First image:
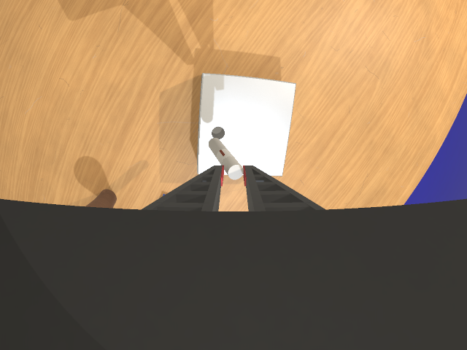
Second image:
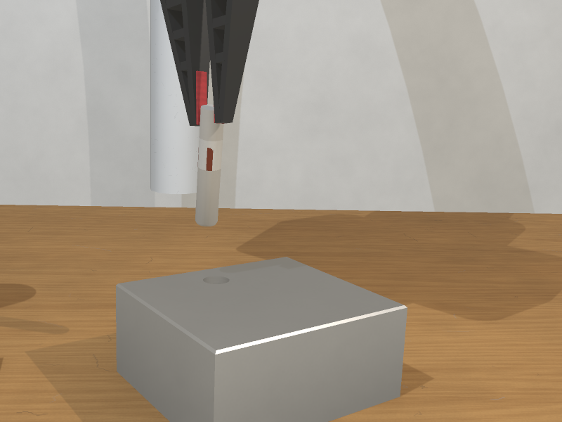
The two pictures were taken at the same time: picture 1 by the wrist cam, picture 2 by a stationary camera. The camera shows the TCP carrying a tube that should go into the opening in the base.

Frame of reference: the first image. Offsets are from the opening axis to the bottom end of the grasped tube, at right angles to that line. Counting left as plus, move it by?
-4.9 mm

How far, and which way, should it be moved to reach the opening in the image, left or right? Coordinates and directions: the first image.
4.9 mm right

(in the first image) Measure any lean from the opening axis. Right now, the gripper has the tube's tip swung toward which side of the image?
Left

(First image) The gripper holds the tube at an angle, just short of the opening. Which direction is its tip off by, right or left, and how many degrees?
Left, 9.9 degrees

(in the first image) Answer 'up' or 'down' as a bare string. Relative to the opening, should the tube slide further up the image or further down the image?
up

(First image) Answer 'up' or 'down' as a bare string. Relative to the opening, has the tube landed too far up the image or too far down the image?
down

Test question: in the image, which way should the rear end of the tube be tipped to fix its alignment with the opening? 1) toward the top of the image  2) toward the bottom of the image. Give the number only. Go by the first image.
1

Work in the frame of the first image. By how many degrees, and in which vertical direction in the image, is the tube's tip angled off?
4.6° up
